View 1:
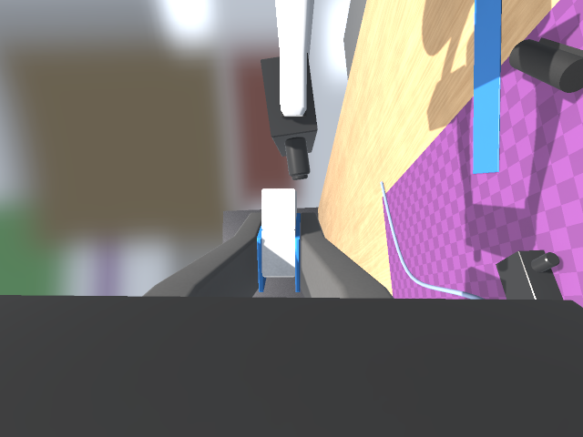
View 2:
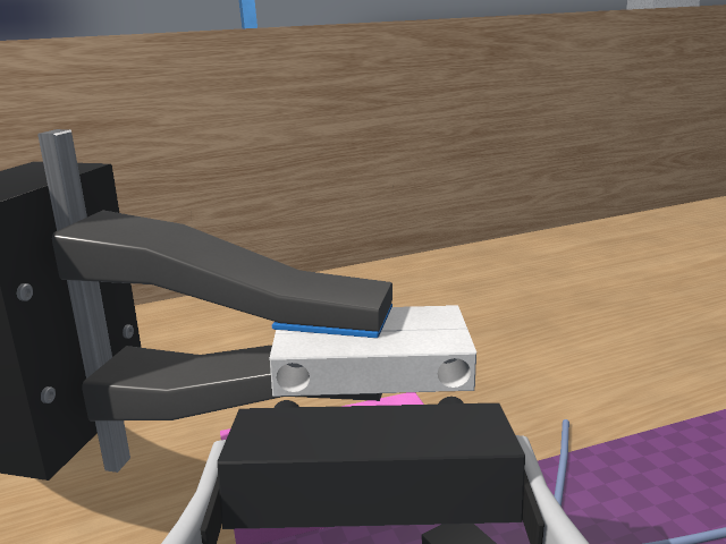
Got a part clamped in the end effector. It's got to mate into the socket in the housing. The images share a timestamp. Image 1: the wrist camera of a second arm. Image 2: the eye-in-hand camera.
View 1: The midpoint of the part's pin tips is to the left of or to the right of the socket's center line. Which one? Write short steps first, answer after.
Leading end at (300, 177), socket at (282, 190)
Gap along the axis ≈ 5.3 mm
Pushed straight in, it lands at (300, 190)
Its miss has a component of 17.4 px to the right
Scale that way ≈ 2.36 px/mm
Offset = 17.4 / 2.36 = 7.4 mm
Final answer: right
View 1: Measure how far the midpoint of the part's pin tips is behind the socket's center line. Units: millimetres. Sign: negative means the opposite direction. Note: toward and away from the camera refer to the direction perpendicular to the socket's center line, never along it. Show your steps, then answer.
View 1: leading end at (300, 177), socket at (282, 190)
View 2: leading end at (368, 410), socket at (373, 375)
Let g be the gap along the axis, d the offset away from view 1's camera, and s the offset to the right in view 1
s ≈ 7.4 mm
In view 1 it looks 5.4 mm out along the axis: 1.0 g - 0.02 d = 5.4
In view 2 it looks -1.9 mm across the axis (right is positive): 1.0 d - 0.02 s = -1.9
Solving: g = 5.4 mm, d = -1.8 mm
Final answer: -1.8
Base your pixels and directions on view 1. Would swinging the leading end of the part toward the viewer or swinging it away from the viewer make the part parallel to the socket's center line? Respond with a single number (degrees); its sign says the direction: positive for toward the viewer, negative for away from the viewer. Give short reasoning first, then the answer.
Leading end at (300, 177)
20 mm back along its center line: (293, 129)
If it were straight, that would be at (300, 129)
The difference has a component of 0.1 px toward the viewer
At about 0.47 px/mm, that's 0.1 / 0.47 = 0.2 mm
Its rear end leans asin(0.2 / 20) = 1° that way, so its leading end points away from the viewer
Final answer: 1
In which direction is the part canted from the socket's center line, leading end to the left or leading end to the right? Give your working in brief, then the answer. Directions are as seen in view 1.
Leading end at (300, 177)
20 mm back along its center line: (293, 129)
If it were straight, that would be at (300, 129)
The difference has a component of 6.6 px to the left
At about 2.4 px/mm, that's 6.6 / 2.4 = 2.8 mm
Its rear end leans asin(2.8 / 20) = 8° that way, so its leading end points to the right
Final answer: right
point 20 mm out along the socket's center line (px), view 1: (282, 142)
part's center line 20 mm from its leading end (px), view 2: (370, 449)
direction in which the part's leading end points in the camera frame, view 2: [-0.01, -0.23, 0.97]
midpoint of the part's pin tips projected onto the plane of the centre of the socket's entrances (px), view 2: (368, 399)
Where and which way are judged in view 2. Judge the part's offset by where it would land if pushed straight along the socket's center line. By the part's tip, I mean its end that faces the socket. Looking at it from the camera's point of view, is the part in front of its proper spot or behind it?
behind
